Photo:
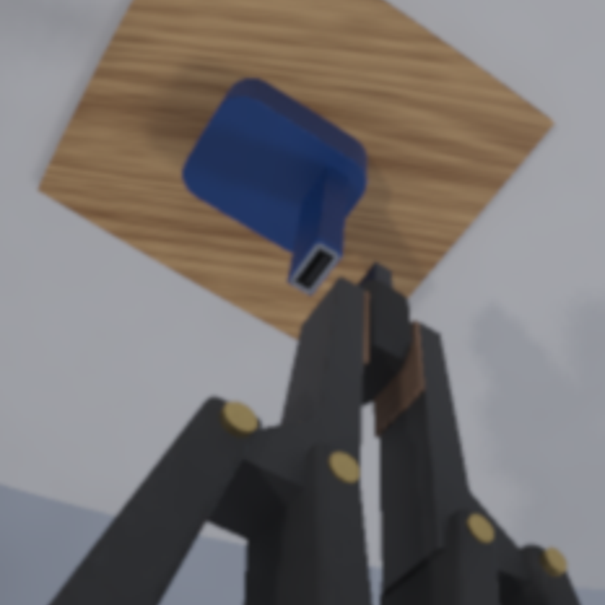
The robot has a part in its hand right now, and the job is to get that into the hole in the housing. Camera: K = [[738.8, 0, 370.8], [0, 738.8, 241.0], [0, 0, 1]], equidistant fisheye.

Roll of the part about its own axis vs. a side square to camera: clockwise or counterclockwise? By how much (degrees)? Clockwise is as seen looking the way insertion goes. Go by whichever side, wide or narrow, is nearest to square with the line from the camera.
34.2° clockwise
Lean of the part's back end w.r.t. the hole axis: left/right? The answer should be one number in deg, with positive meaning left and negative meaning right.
0.0
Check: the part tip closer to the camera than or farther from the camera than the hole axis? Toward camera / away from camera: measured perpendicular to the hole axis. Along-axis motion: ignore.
Closer
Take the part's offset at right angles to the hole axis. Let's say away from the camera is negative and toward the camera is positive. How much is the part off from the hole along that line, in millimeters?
+13.2 mm
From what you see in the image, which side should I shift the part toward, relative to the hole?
The left
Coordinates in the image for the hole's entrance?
(314, 269)
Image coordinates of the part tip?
(368, 285)
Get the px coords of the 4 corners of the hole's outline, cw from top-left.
(319, 247), (335, 256), (309, 290), (293, 281)
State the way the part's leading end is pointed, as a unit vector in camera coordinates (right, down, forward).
[0.00, -0.48, 0.88]
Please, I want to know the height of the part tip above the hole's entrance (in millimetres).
26.9
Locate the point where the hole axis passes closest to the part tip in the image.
(306, 330)
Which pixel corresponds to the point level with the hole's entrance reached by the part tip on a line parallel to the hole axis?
(368, 227)
